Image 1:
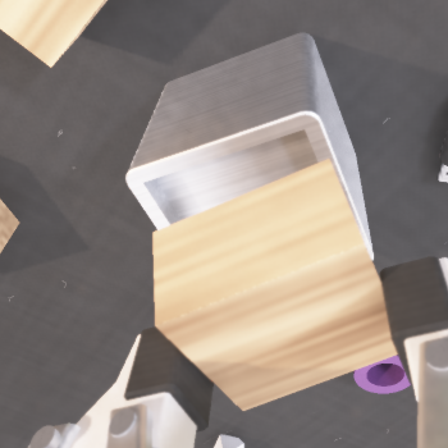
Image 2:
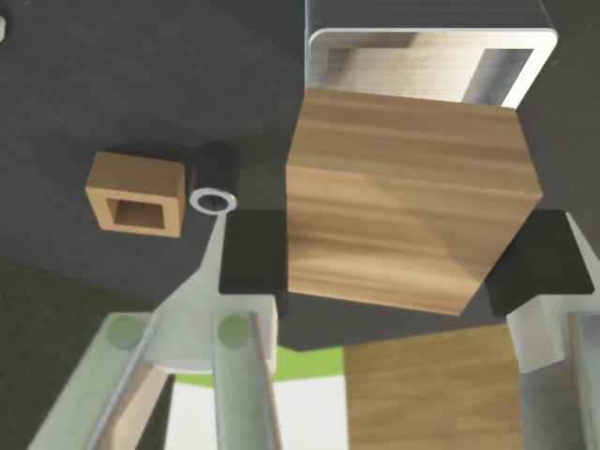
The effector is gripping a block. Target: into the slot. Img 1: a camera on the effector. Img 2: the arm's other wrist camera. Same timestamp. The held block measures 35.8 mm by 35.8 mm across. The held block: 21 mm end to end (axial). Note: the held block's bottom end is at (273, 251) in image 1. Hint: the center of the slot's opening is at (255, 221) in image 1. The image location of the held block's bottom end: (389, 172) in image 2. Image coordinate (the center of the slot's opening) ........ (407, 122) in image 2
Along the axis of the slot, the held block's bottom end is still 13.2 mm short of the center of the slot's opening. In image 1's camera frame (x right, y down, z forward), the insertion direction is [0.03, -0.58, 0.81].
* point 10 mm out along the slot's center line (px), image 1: (252, 251)
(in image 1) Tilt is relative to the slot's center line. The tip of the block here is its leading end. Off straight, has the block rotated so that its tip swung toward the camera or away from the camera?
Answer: Toward the camera
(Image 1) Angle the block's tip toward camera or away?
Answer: away
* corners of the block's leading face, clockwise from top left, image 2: (306, 87), (514, 107), (450, 236), (302, 217)
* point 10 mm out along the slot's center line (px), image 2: (413, 157)
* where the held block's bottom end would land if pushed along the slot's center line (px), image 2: (382, 125)
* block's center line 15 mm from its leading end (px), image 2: (388, 227)
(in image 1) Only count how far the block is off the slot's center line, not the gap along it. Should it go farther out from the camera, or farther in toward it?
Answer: Farther out from the camera, 3.2 mm.
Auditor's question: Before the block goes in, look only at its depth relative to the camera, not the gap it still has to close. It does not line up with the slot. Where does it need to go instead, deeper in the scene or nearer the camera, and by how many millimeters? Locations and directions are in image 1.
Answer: Deeper in the scene, 3.2 mm
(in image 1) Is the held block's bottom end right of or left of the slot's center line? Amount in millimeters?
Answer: 4.4 mm right
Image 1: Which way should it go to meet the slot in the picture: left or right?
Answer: Left
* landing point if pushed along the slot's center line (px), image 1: (275, 212)
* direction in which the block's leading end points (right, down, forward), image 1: [-0.18, -0.65, 0.74]
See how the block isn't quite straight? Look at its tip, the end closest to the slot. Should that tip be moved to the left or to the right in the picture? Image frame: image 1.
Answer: Right
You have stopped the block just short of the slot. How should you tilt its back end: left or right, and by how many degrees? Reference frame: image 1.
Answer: Left, 12°
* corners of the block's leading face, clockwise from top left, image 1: (152, 232), (329, 158), (375, 268), (230, 324)
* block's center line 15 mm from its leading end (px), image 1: (288, 311)
